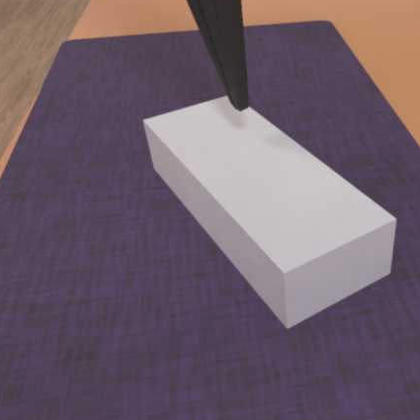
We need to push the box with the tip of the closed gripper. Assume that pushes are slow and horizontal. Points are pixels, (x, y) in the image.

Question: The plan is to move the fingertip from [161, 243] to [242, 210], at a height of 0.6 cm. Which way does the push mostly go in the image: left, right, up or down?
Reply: right

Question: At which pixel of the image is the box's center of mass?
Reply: [254, 189]

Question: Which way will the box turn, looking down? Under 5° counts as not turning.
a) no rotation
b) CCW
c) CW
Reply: a
